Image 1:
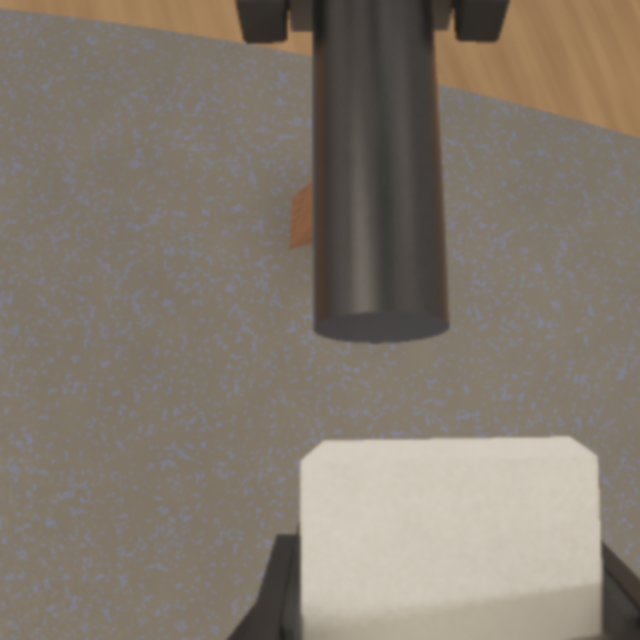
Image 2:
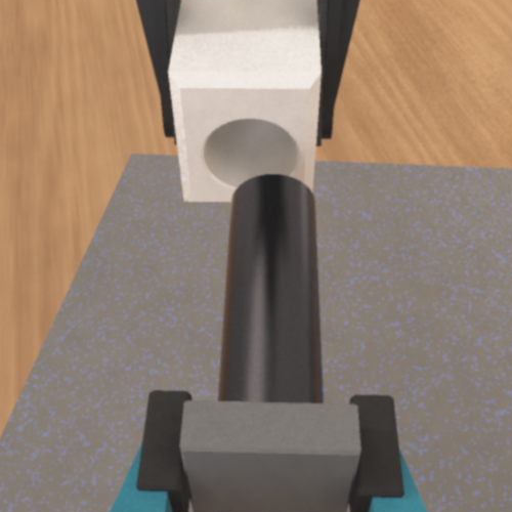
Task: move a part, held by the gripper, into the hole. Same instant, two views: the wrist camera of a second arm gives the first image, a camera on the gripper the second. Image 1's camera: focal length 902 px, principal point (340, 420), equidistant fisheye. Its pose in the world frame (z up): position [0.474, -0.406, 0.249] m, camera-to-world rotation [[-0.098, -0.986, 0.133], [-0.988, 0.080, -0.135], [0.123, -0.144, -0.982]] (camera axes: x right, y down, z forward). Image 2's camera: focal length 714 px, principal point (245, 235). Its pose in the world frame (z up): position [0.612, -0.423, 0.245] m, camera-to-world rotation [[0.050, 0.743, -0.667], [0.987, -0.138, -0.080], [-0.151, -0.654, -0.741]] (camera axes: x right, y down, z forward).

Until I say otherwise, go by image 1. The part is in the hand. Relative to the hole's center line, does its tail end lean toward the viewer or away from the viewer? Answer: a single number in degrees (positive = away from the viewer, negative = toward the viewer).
0

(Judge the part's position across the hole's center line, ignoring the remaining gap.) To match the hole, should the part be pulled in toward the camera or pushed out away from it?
Pushed out

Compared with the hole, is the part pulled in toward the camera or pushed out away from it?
Pulled in

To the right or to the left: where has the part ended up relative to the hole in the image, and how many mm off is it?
To the left, 5.3 mm

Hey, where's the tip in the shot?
(381, 328)

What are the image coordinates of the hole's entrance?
(424, 456)

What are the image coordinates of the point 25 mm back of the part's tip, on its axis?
(377, 160)

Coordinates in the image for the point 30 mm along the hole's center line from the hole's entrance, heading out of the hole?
(417, 244)

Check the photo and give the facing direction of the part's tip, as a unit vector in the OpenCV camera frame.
[0.01, 0.99, -0.13]

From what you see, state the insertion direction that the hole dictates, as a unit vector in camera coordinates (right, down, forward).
[0.01, 0.99, -0.13]

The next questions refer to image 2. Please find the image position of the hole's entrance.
(250, 157)

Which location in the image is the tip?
(273, 204)

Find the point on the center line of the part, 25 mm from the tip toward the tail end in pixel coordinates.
(271, 295)

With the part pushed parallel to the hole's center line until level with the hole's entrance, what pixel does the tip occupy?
(273, 152)

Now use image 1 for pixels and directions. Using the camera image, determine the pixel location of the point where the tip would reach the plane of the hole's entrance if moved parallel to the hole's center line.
(384, 455)
